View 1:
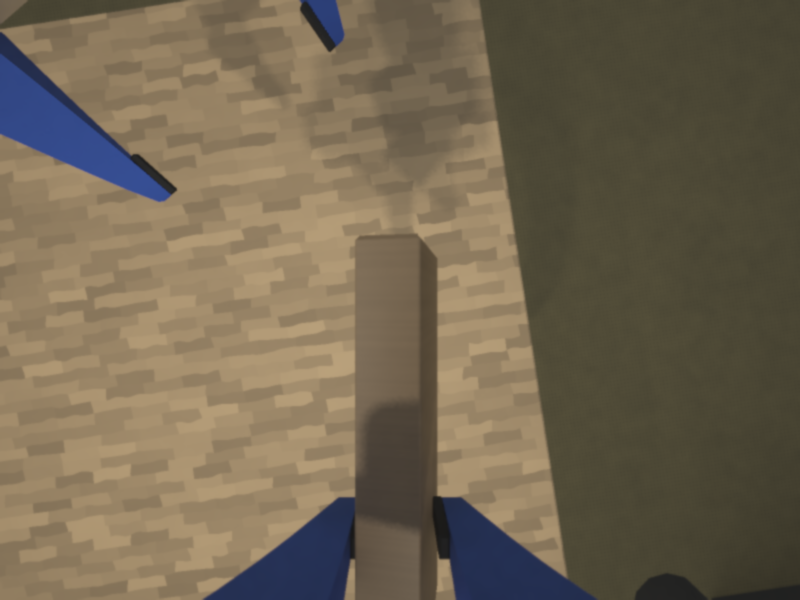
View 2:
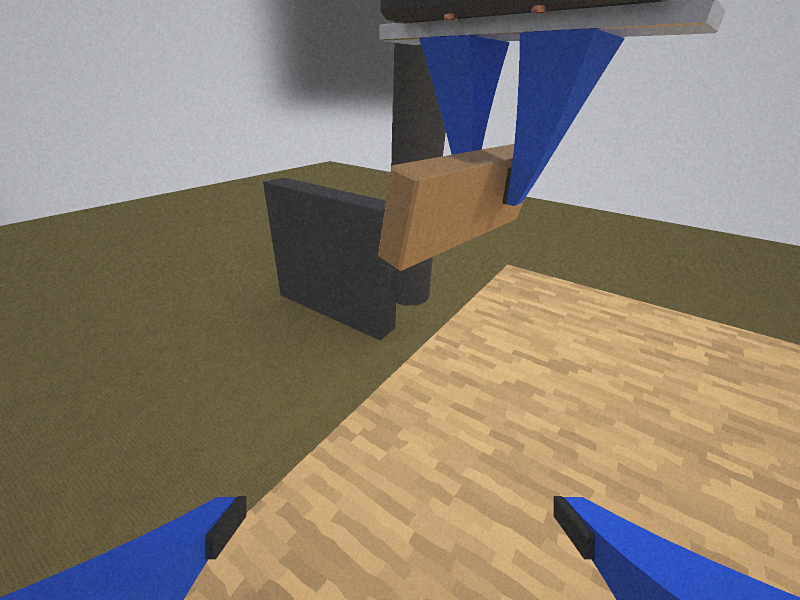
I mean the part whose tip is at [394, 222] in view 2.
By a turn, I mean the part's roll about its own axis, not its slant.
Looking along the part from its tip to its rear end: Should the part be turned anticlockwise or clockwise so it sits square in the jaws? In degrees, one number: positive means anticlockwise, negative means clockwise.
+11
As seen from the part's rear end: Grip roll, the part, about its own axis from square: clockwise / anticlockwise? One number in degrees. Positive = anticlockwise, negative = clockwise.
+11
